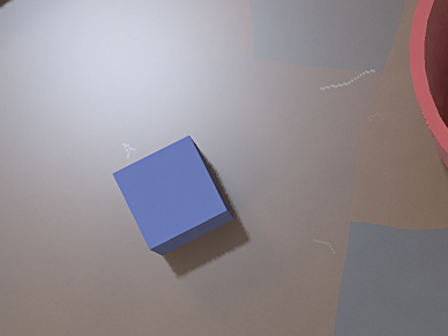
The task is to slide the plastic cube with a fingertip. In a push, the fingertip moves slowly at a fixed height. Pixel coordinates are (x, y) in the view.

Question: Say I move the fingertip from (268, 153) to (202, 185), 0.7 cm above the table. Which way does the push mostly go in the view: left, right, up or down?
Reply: left

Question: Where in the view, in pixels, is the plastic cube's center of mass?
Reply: (175, 197)

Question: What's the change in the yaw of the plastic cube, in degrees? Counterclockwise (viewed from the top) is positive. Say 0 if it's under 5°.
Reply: 0
